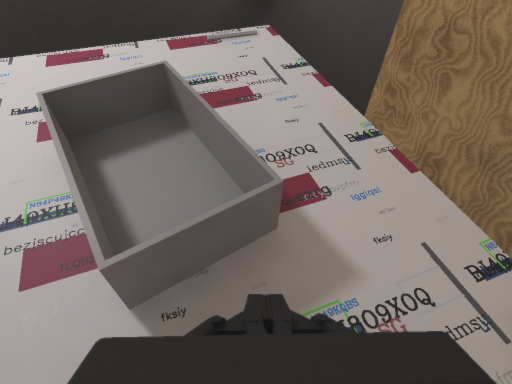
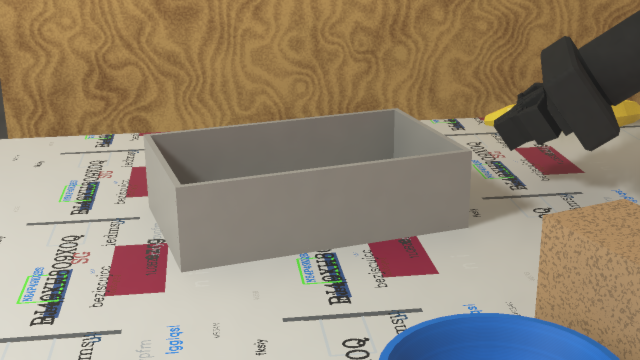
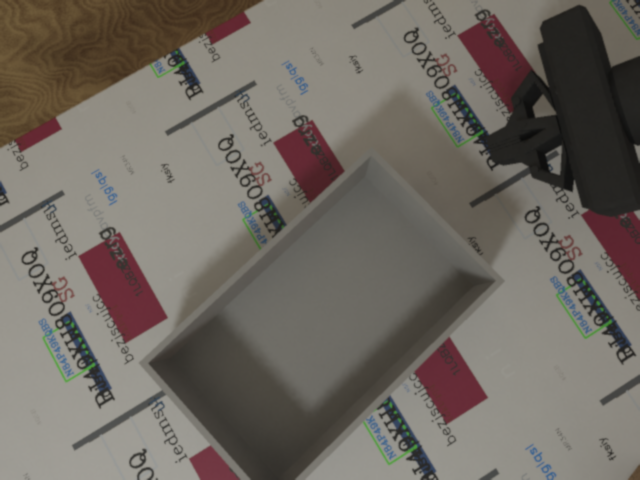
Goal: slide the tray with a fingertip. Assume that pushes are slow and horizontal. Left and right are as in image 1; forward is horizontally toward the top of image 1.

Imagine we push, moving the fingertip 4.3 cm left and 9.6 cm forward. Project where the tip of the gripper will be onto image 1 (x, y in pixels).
(201, 175)

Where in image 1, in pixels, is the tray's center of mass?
(154, 165)

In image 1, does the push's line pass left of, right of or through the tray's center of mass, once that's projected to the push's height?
Right of it

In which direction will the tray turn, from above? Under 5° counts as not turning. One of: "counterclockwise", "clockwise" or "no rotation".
counterclockwise

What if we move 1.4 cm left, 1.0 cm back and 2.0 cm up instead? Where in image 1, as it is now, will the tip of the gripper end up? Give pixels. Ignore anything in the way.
(234, 320)

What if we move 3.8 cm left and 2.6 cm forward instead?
(195, 265)
